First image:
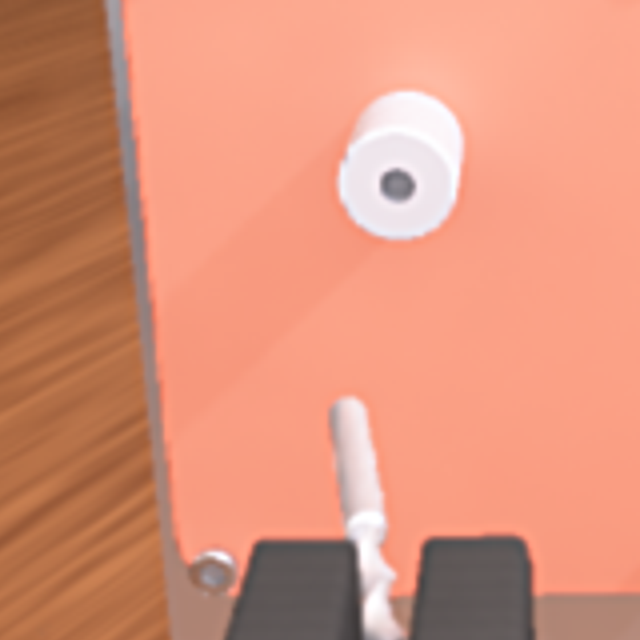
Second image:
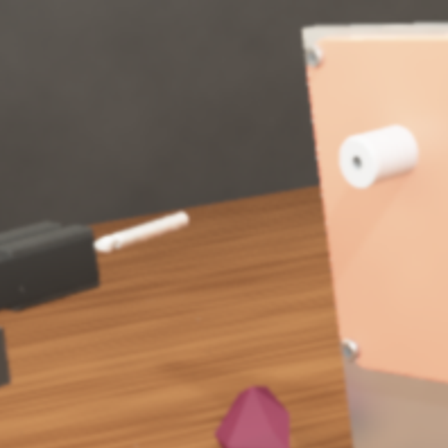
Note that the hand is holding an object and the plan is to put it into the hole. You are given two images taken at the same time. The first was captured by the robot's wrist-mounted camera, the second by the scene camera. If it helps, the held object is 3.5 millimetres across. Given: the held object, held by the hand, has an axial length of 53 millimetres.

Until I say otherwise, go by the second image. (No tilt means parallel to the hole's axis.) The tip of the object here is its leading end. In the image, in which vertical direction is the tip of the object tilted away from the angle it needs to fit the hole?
Up

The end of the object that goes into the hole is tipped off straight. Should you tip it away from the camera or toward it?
toward

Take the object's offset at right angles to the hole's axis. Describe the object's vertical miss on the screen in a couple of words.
Too far down

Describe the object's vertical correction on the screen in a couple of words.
Move it up

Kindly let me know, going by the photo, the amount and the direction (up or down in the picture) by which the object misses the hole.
Down, 2 mm
